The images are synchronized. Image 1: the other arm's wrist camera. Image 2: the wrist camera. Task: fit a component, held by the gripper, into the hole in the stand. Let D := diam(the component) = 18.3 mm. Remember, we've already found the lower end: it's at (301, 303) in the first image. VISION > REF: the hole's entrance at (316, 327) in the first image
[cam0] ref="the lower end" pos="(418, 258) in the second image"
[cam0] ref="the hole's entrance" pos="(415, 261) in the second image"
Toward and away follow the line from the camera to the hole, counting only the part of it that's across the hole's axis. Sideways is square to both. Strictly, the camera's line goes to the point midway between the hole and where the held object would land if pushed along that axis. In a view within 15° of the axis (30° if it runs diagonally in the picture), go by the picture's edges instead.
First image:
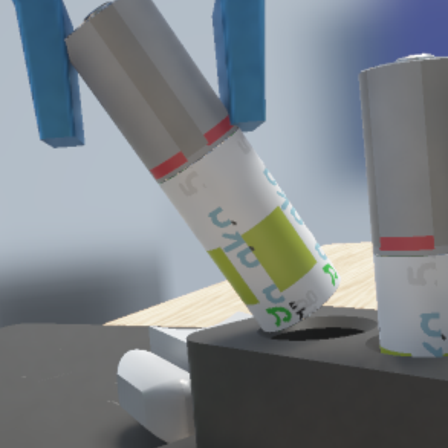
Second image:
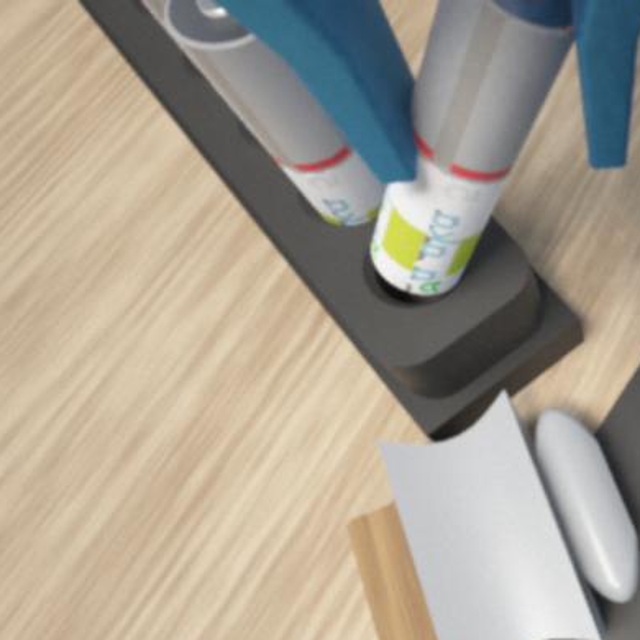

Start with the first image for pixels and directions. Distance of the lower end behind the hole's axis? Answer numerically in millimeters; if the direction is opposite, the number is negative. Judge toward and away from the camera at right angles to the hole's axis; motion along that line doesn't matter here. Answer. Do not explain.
1.8

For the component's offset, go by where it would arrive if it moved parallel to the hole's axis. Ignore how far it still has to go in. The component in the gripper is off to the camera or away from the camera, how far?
Away from the camera, 1.8 mm.

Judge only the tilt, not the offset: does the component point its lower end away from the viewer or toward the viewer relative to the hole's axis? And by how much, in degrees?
12° away
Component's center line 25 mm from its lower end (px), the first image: (228, 199)
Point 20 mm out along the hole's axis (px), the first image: (308, 223)
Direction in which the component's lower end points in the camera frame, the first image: [0.57, 0.80, 0.19]
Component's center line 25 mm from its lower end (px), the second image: (447, 180)
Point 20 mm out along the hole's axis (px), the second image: (379, 206)
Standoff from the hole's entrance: 4.5 mm
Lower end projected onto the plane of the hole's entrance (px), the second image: (425, 269)
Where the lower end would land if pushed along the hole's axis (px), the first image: (303, 326)
